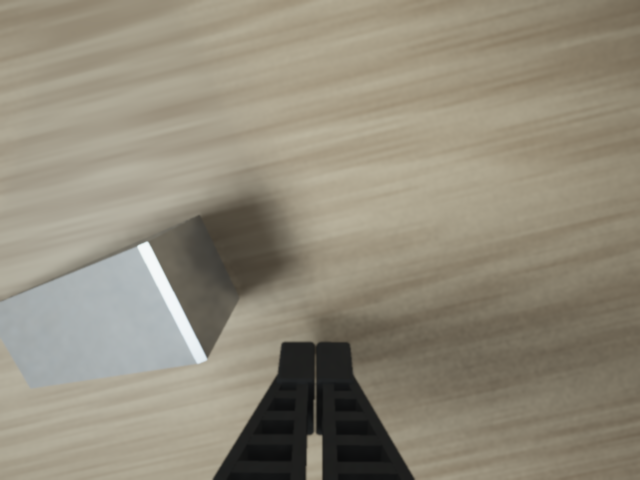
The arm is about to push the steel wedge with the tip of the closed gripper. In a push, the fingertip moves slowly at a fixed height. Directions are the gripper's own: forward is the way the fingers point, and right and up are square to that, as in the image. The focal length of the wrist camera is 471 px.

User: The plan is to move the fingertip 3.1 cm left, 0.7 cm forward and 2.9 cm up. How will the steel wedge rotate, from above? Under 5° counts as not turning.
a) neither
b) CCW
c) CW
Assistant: b
